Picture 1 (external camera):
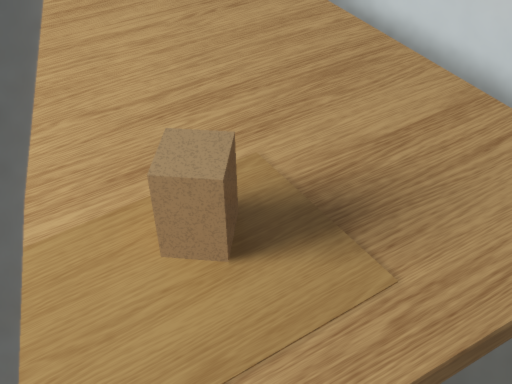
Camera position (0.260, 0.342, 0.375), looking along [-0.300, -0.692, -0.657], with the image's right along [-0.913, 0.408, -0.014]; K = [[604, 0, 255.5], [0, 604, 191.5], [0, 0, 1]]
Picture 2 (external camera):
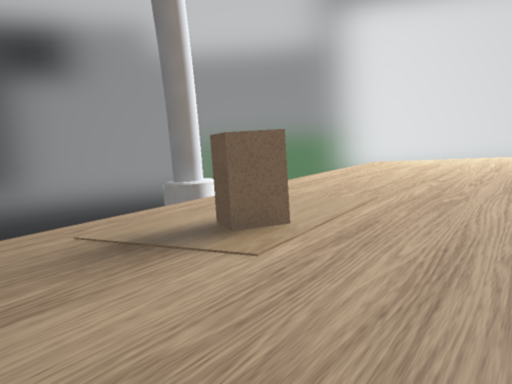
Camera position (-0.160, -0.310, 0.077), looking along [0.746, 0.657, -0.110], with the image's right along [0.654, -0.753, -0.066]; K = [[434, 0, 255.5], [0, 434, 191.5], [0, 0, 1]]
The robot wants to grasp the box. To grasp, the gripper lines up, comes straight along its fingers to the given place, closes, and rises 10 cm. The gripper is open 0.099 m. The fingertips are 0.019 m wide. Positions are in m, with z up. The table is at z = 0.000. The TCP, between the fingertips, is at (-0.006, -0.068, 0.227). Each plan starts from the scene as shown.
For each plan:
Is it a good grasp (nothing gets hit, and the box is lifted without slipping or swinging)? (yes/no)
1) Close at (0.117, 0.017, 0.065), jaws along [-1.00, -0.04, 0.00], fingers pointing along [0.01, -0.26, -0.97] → no
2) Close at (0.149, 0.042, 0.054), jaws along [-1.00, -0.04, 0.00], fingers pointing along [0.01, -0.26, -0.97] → no
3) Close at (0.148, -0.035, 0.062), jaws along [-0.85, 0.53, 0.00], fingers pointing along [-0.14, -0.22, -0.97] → yes
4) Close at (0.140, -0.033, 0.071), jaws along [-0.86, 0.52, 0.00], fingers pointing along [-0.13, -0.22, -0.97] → yes
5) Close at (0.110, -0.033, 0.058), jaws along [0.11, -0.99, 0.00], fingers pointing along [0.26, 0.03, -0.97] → no
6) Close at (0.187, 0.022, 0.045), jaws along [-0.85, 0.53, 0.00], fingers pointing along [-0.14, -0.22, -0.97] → no
